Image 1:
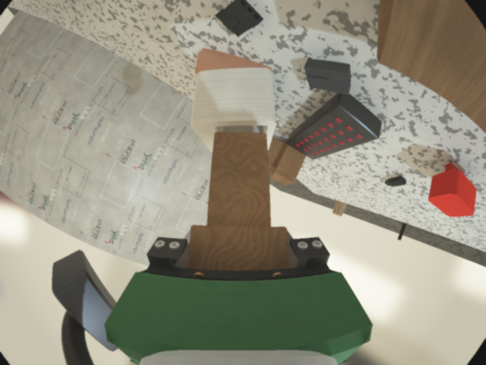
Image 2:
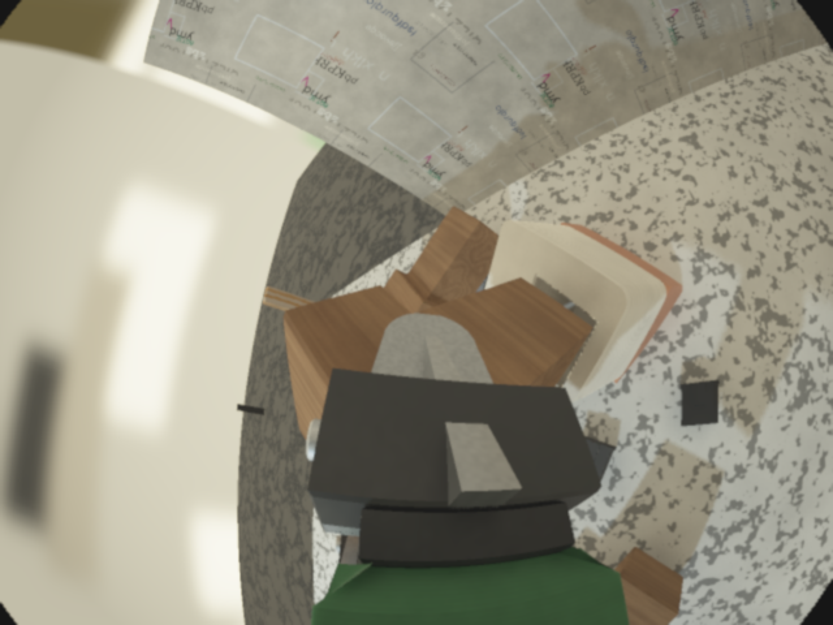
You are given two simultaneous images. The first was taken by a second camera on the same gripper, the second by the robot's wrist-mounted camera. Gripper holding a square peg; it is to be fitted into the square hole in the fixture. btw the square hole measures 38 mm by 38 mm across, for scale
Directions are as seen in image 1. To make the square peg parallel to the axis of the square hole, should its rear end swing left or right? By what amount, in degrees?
1° right
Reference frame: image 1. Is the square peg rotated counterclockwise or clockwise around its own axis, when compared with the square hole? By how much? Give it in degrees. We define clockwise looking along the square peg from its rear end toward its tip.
4° clockwise
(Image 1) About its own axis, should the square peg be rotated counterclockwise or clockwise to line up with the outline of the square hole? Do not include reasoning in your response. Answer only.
Counterclockwise
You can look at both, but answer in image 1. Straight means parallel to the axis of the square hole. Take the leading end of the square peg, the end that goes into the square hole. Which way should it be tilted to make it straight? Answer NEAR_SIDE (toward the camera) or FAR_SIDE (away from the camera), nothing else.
NEAR_SIDE
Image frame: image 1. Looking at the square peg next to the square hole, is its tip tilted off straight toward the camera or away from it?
Its tip is tilted off away from the camera.
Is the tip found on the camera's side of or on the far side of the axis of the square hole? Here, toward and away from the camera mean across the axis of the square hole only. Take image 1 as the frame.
Camera's side
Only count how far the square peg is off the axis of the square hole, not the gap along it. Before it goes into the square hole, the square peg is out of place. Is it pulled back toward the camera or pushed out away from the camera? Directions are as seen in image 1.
Pulled back
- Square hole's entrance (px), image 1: (242, 135)
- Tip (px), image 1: (240, 145)
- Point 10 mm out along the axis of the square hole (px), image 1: (242, 146)
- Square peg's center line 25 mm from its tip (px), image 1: (239, 173)
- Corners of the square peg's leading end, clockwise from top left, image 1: (216, 132), (264, 133), (259, 156), (220, 155)
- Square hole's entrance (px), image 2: (549, 332)
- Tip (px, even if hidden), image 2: (539, 335)
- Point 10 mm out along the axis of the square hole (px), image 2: (534, 336)
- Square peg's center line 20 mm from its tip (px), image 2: (515, 351)
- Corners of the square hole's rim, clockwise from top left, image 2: (536, 276), (595, 322), (559, 389), (512, 340)
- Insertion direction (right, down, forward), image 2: [0.91, -0.12, 0.39]
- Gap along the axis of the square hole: 9.4 mm
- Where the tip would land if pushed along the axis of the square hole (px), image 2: (552, 331)
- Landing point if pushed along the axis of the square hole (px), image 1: (240, 134)
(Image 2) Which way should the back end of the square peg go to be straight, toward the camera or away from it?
Away from the camera, by 11°.
